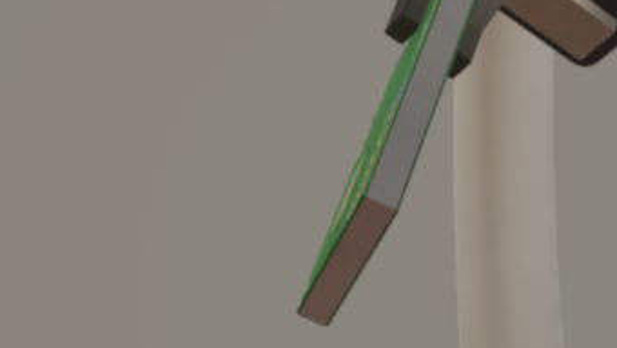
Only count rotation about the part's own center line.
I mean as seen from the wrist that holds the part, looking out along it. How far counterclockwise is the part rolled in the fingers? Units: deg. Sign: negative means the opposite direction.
-13
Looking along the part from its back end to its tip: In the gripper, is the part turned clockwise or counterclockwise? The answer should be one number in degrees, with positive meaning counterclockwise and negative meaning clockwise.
-13
